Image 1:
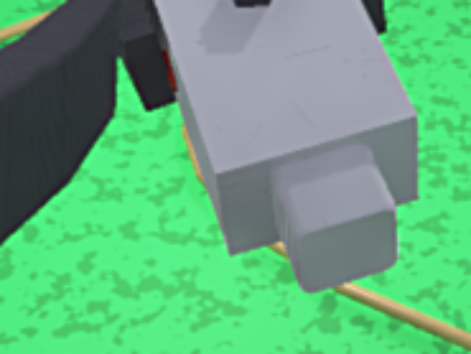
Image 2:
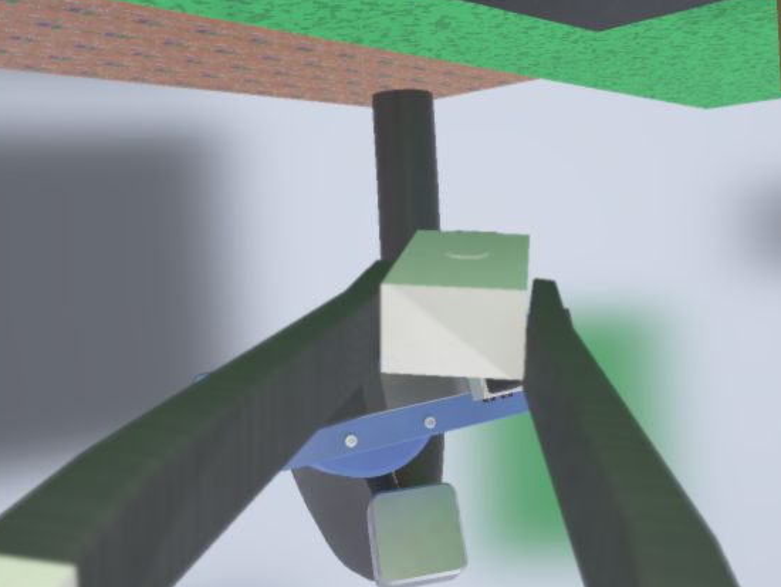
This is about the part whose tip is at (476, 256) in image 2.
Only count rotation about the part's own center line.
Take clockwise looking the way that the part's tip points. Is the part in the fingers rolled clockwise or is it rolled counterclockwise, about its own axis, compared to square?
counterclockwise
